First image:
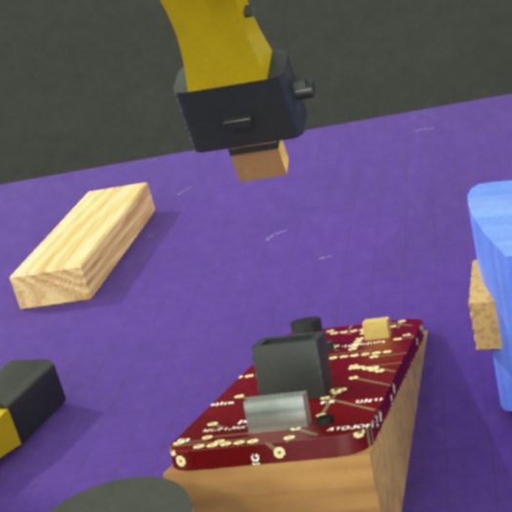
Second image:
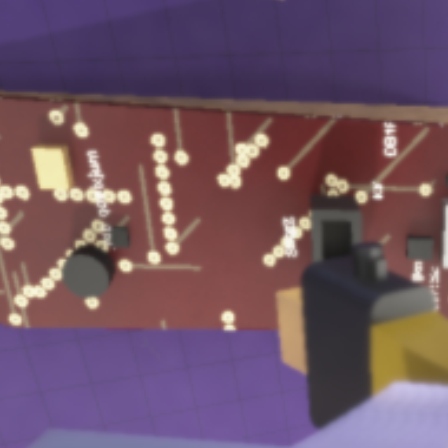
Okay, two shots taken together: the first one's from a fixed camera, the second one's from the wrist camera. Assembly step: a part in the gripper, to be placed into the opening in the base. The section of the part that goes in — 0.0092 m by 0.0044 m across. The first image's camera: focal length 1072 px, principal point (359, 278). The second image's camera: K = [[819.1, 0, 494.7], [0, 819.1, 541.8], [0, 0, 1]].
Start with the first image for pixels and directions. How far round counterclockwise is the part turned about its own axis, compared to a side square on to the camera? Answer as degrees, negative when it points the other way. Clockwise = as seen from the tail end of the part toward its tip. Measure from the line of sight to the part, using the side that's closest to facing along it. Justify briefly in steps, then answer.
Across its tip, its midline runs from (242, 175) to (287, 168)
Square to the camera, that would run from (242, 179) to (286, 164)
So it's rolled about 17° clockwise
Answer: -17
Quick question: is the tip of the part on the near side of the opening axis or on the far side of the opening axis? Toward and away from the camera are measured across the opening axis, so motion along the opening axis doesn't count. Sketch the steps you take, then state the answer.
The first image: tip at (264, 171), opening at (288, 339)
The second image: tip at (293, 323), opening at (337, 251)
Let g be the gap along the axis, d the offset away from the first image's camera, and s the offset to the right in the first image
s ≈ 0.9 mm
In the first image it looks 31.8 mm out along the axis: 0.98 g + 0.2 d = 31.8
In the second image it looks -7.2 mm across the axis (right is positive): -0.99 d - 0.11 s = -7.2
Solving: g = 31.0 mm, d = 7.2 mm
Answer: far side
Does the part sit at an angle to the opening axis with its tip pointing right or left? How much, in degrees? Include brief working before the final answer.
Tip at (264, 171)
30 mm back along its center line: (217, 33)
If it were straight, that would be at (237, 10)
The difference has a component of 22.6 px left
At about 5.67 px/mm, that's 22.6 / 5.67 = 4.0 mm
Its tail end leans asin(4.0 / 30) = 8° that way, so its tip points right
Answer: right, 8 degrees
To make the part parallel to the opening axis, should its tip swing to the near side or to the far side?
near side
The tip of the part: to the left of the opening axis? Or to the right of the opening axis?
right
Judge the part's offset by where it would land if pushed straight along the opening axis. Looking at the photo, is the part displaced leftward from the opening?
No
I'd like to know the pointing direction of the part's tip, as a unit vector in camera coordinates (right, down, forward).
[0.21, 0.72, 0.66]
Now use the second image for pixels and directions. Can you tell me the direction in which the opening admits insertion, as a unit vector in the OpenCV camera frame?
[-0.20, -0.56, 0.80]
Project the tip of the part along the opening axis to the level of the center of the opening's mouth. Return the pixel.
(292, 256)
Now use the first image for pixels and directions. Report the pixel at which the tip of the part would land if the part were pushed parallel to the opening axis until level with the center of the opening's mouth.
(291, 331)
